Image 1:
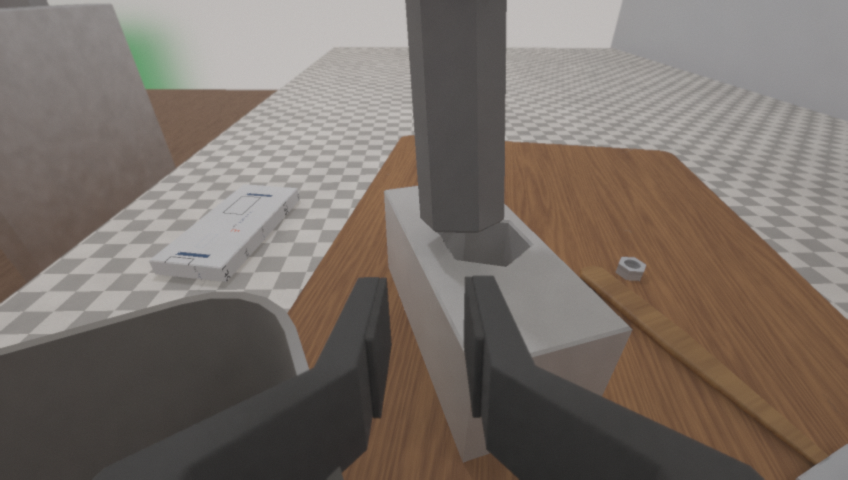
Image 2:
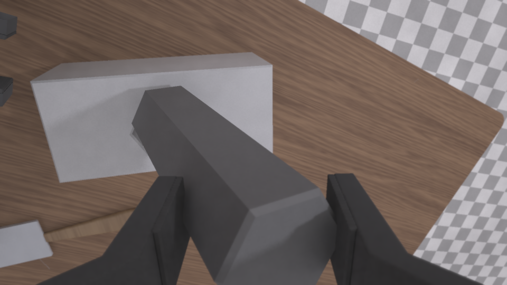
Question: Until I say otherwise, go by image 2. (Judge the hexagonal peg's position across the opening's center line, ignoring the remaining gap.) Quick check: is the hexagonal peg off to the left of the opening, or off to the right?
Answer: It's off to the left.

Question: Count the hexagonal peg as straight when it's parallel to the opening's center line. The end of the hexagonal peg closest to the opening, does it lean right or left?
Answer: It leans left.

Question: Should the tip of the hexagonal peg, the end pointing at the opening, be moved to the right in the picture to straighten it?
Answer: Yes

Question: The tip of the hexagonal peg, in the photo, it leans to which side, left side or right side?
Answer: left

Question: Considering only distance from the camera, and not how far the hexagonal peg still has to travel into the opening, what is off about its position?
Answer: It is too close to the camera

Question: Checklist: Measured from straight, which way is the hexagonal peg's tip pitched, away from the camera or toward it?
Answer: The tip is pitched 1.8° away from the camera.

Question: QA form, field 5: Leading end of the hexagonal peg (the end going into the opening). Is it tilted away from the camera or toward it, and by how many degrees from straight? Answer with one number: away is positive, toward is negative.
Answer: 1.8°

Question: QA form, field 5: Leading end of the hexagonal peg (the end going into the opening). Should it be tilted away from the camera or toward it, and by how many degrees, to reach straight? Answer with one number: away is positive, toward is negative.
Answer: -1.8°
